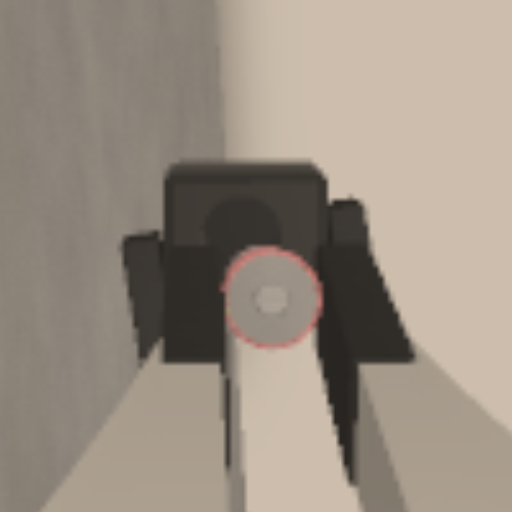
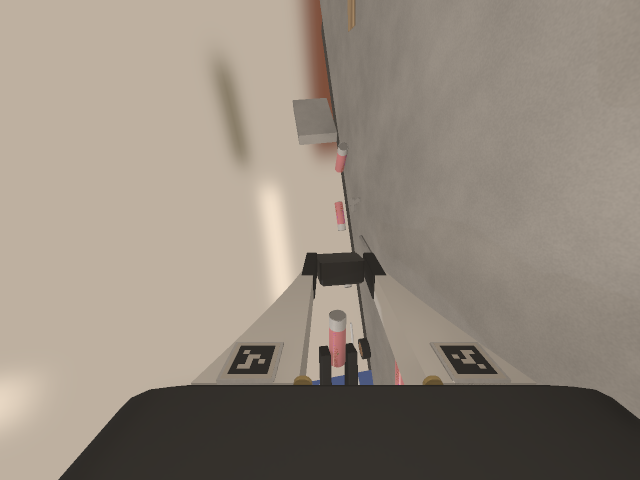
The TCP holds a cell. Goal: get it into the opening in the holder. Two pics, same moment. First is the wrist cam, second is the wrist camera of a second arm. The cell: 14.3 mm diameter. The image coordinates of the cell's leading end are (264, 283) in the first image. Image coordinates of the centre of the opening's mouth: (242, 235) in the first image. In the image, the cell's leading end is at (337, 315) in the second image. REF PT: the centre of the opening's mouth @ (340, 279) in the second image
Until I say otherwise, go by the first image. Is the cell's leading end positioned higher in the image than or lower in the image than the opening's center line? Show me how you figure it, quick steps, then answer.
Tip at (264, 283), opening at (242, 235)
Gap along the axis ≈ 28.4 mm
Pushed straight in, it lands at (257, 254)
Its miss has a component of 19.0 px down in the image
Scale that way ≈ 4.76 px/mm
Offset = 19.0 / 4.76 = 4.0 mm
Answer: Lower
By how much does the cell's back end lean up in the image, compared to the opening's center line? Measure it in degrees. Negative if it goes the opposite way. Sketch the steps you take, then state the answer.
Tip at (264, 283)
50 mm back along its center line: (271, 299)
If it were straight, that would be at (281, 358)
The difference has a component of 57.8 px up in the image
At about 6.85 px/mm, that's 57.8 / 6.85 = 8.4 mm
Its back end leans asin(8.4 / 50) = 10° that way, so its tip points down in the image
Answer: 10
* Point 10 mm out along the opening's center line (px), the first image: (243, 244)
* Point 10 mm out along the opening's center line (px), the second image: (340, 291)
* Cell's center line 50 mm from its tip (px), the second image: (337, 360)
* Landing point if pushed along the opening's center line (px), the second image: (337, 281)
